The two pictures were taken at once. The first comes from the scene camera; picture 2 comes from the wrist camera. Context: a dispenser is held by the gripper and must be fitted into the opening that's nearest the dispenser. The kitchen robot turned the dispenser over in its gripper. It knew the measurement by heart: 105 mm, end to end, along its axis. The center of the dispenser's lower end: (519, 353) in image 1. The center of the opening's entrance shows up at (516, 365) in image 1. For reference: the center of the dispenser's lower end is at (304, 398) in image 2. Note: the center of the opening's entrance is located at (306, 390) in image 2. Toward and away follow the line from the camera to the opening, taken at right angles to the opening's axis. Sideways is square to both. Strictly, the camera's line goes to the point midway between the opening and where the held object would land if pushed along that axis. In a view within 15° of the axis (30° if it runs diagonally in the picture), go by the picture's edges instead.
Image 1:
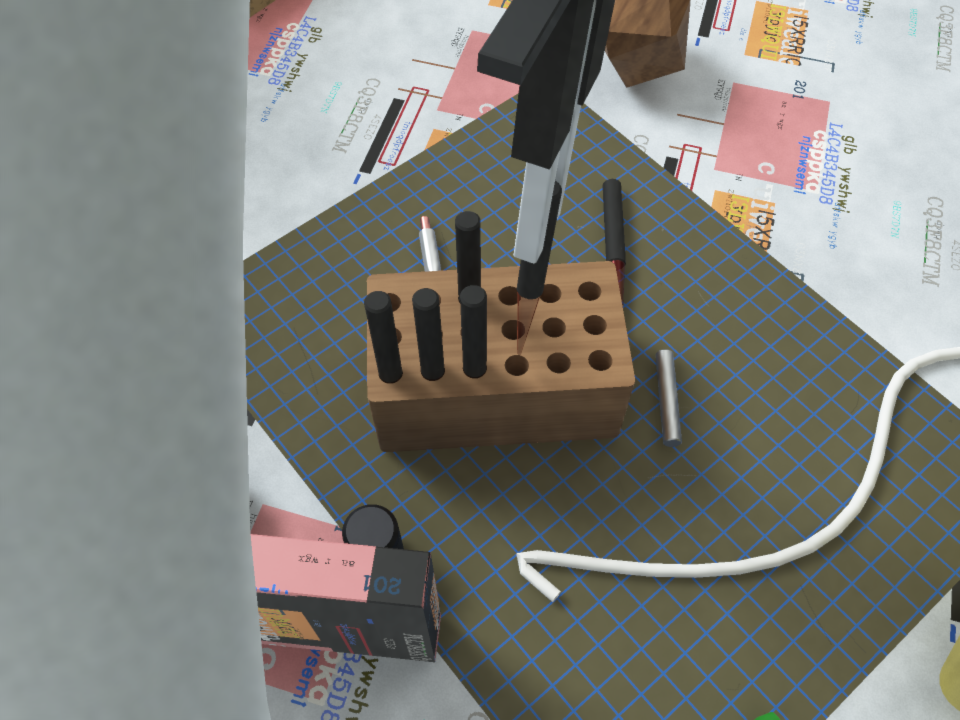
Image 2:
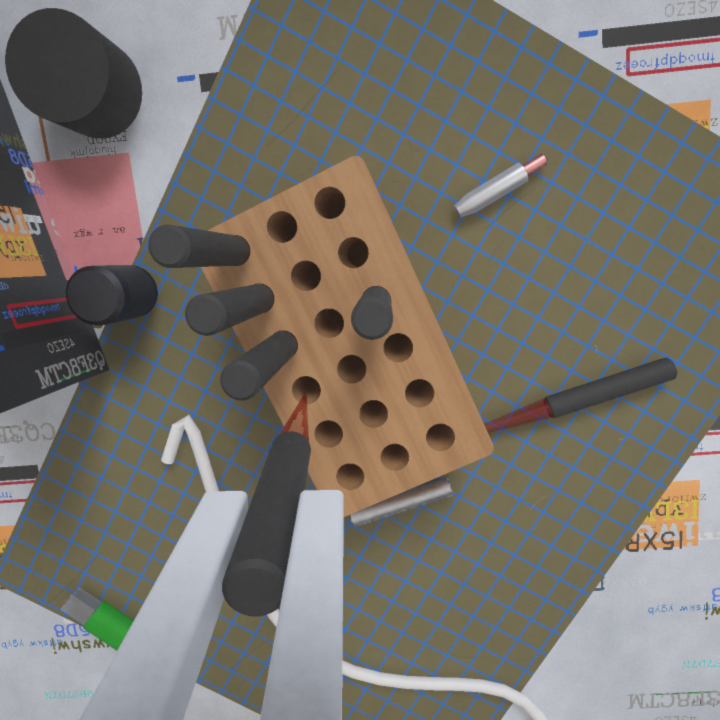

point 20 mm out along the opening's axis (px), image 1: (518, 342)
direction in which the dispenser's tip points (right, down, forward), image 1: [-0.06, 0.55, 0.83]
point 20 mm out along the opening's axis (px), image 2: (297, 404)
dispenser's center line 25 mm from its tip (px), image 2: (298, 422)
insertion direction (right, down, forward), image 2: [0.04, -0.18, 0.98]
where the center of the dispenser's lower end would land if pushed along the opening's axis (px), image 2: (308, 391)
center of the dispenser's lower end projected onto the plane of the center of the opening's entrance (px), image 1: (518, 364)
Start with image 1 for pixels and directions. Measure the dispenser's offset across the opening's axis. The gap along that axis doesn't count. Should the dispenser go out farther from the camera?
No
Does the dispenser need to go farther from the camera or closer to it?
Closer to the camera, by 1 mm.
